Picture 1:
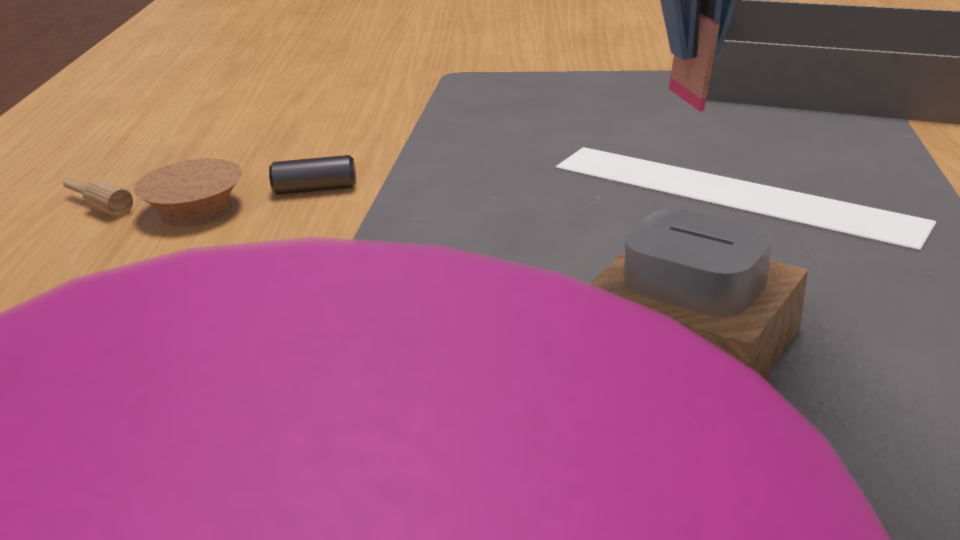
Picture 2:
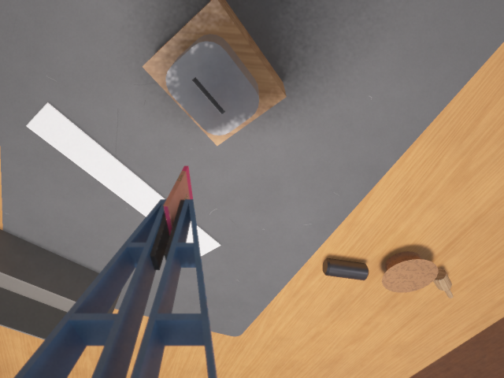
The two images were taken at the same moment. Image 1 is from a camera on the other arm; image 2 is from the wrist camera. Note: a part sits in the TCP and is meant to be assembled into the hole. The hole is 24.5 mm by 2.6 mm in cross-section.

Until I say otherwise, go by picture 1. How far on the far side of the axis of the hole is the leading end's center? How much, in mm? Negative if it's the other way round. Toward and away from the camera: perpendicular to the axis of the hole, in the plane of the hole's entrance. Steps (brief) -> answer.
Picture 1: leading end at (685, 100), hole at (700, 235)
Picture 2: leading end at (189, 185), hole at (209, 96)
Let g be the gap along the axis, d the offset away from picture 1's camera, and s the offset to the right in picture 1
s ≈ -8.6 mm
In picture 1 it looks 49.9 mm out along the axis: 0.88 g + 0.47 d + 0.01 s = 49.9
In picture 2 it looks 45.2 mm out along the axis: 0.37 g + 0.92 d - 0.14 s = 45.2
Solving: g = 39.8 mm, d = 31.8 mm
Answer: 31.8
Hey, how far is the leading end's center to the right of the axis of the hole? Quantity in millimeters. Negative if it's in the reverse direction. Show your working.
Leading end at (685, 100), hole at (700, 235)
Gap along the axis ≈ 39.6 mm
Pushed straight in, it lands at (680, 195)
Its miss has a component of 23.3 px to the left
Scale that way ≈ 2.7 px/mm
Offset = 23.3 / 2.7 = 8.6 mm
Answer: -8.6
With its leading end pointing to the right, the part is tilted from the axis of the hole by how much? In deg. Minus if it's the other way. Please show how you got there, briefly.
Leading end at (685, 100)
10 mm back along its center line: (690, 74)
If it were straight, that would be at (687, 74)
The difference has a component of 2.7 px to the right
At about 2.78 px/mm, that's 2.7 / 2.78 = 1.0 mm
Its back end leans asin(1.0 / 10) = 6° that way, so its leading end points to the left
Answer: -6
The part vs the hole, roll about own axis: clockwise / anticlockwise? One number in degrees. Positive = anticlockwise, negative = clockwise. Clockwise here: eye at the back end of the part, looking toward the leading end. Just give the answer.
-37
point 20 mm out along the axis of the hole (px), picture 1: (704, 185)
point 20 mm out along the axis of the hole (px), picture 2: (204, 111)
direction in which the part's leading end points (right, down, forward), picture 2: [0.09, -0.57, 0.81]
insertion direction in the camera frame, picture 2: [0.00, -0.61, 0.79]
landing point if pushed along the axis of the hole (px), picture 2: (199, 147)
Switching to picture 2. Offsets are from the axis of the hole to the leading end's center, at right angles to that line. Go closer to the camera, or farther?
Closer.
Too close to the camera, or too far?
Too far.
